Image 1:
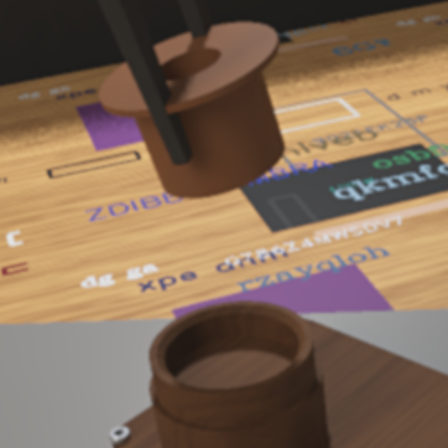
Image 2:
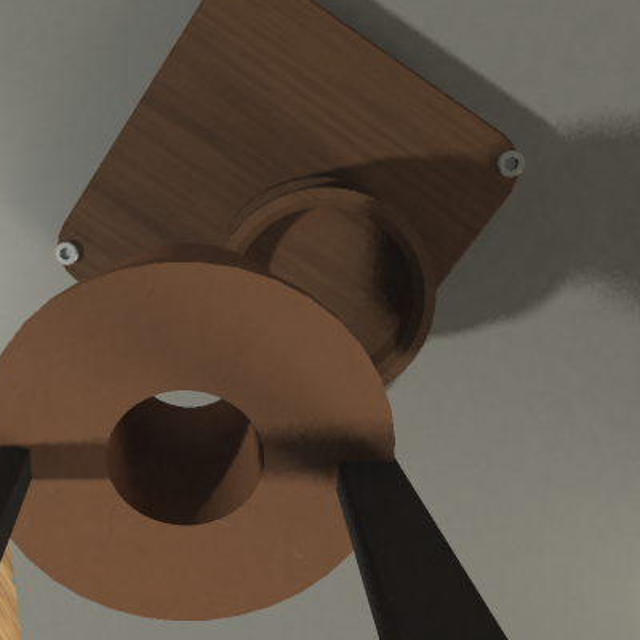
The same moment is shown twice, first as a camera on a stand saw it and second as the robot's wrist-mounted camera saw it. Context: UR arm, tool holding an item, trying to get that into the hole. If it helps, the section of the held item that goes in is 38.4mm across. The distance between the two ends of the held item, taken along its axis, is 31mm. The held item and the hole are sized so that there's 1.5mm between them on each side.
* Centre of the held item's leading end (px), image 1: (223, 163)
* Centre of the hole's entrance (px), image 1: (230, 344)
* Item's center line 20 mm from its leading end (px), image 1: (200, 100)
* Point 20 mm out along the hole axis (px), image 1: (221, 286)
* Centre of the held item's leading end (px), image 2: (189, 354)
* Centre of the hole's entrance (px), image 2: (322, 299)
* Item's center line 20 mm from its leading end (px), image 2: (186, 416)
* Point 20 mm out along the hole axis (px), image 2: (331, 317)
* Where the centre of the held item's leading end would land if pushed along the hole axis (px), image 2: (209, 302)
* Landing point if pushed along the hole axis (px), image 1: (242, 299)
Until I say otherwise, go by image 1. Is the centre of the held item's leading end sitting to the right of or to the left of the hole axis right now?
Right
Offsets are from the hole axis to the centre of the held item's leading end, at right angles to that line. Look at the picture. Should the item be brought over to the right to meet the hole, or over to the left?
left
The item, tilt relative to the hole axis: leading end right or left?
Right
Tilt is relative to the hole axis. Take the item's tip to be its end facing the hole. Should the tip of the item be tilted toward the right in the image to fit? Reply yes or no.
no
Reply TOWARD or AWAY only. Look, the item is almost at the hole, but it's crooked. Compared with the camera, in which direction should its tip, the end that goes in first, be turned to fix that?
TOWARD
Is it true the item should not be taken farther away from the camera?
Yes
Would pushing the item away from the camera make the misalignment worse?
Yes
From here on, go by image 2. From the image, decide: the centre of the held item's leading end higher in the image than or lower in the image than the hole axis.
Lower
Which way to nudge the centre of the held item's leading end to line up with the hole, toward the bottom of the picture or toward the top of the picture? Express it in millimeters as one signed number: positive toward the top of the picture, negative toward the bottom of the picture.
1
